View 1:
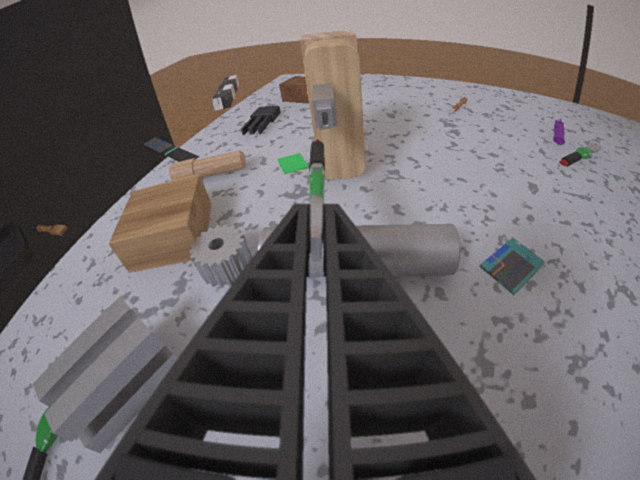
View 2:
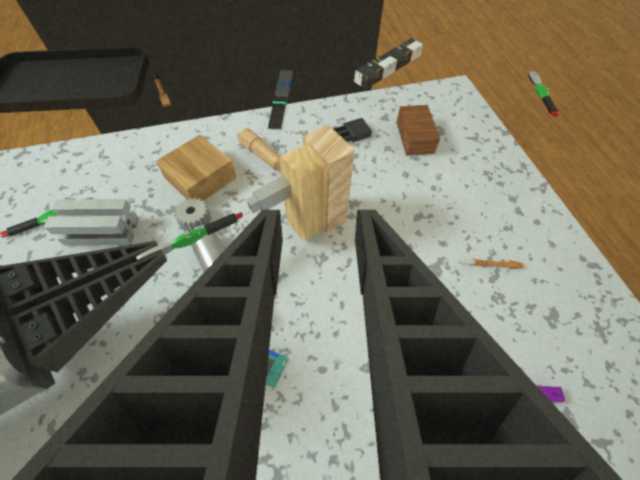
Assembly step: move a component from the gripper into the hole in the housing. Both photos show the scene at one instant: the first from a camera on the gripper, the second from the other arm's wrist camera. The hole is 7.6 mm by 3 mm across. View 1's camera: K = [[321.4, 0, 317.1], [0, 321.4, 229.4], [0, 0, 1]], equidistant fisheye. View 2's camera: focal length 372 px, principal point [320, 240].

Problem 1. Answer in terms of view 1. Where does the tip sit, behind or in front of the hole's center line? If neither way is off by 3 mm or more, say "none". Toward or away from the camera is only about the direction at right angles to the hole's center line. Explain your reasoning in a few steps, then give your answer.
View 1: tip at [317, 145], hole at [325, 118]
View 2: tip at [242, 214], hole at [249, 206]
Let g be the gap along the axis, d the offset away from view 1's camera, and s the offset to the right in view 1
s ≈ -4.3 mm
In view 1 it looks 12.9 mm out along the axis: 0.39 g + 0.92 d + 0.03 s = 12.9
In view 2 it looks 8.5 mm out along the axis: 0.98 g + 0.18 d - 0.11 s = 8.5
Solving: g = 6.1 mm, d = 11.6 mm
Final answer: behind
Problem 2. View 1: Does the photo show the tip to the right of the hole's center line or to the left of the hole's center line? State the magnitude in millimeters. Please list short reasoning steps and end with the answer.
Tip at [317, 145], hole at [325, 118]
Gap along the axis ≈ 6.1 mm
Pushed straight in, it lands at [317, 140]
Its miss has a component of 8.6 px to the left
Scale that way ≈ 2.01 px/mm
Offset = 8.6 / 2.01 = 4.3 mm
Final answer: 4.3 mm left
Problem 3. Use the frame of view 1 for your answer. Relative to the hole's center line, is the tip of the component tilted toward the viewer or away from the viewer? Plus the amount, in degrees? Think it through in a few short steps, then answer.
Tip at [317, 145]
50 mm back along its center line: [316, 192]
If it were straight, that would be at [318, 209]
The difference has a component of 15.8 px toward the viewer
At about 2.22 px/mm, that's 15.8 / 2.22 = 7.1 mm
Its back end leans asin(7.1 / 50) = 8° that way, so its tip points away from the viewer
Final answer: 8° away
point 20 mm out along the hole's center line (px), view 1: [326, 136]
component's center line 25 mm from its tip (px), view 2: [213, 227]
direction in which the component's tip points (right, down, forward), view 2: [0.79, -0.42, 0.44]
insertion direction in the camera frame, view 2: [0.80, -0.50, 0.32]
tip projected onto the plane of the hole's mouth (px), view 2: [248, 211]
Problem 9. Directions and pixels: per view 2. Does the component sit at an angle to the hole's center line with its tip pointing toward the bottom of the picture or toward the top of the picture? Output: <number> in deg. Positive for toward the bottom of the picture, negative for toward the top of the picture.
5
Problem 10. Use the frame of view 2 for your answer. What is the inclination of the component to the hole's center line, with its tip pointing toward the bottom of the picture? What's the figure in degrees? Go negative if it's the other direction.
5
